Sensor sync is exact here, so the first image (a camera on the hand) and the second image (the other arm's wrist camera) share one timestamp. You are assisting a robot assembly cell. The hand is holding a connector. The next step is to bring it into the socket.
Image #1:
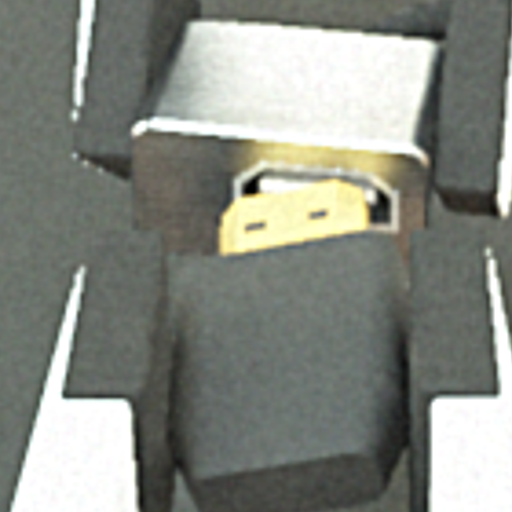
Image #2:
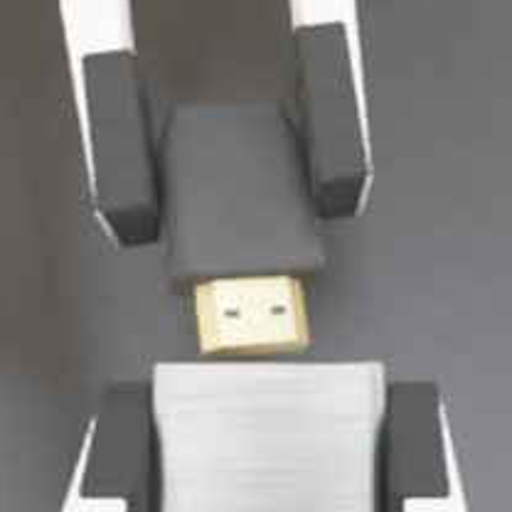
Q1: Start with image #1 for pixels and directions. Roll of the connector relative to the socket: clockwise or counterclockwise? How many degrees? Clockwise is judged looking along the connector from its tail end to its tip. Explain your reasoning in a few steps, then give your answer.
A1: Across its tip, its midline runs from [224, 218] to [364, 191]
Matched to the socket, that would run from [221, 204] to [366, 205]
So it's rolled about 15° counterclockwise
So: Counterclockwise, 15°

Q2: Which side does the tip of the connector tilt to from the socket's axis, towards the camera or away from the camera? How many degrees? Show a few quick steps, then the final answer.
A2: If it were straight, the connector would be seen about 36° from end-on
It's seen about 45° from end-on
Its tail end leans 45 - 36 = 9° away from the camera, so its tip points towards the camera
So: Towards, 9°

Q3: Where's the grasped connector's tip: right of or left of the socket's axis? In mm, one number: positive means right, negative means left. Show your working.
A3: Tip at [293, 204], socket at [316, 195]
Gap along the axis ≈ 2.1 mm
Pushed straight in, it lands at [297, 192]
Its miss has a component of 19.2 px left
Scale that way ≈ 10.29 px/mm
Offset = 19.2 / 10.29 = 1.9 mm
So: -1.9

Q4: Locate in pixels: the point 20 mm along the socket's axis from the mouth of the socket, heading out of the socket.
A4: [281, 323]

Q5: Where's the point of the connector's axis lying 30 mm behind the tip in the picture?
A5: [287, 456]

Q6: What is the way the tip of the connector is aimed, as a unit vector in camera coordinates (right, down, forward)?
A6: [0.00, -0.60, 0.80]

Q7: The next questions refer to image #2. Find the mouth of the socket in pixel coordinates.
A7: [241, 365]

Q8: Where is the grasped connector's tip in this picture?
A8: [255, 349]

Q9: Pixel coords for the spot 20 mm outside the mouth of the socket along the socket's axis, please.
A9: [243, 212]

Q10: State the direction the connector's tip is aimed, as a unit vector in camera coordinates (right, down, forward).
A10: [0.15, 0.90, -0.40]

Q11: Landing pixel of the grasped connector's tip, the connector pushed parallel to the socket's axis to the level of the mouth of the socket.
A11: [255, 365]
